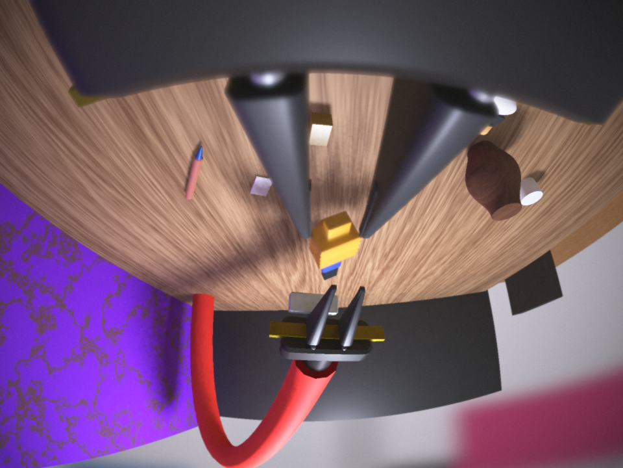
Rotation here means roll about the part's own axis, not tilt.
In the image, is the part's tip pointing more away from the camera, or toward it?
away

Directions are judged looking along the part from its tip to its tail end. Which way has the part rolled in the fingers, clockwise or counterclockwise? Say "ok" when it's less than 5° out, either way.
clockwise
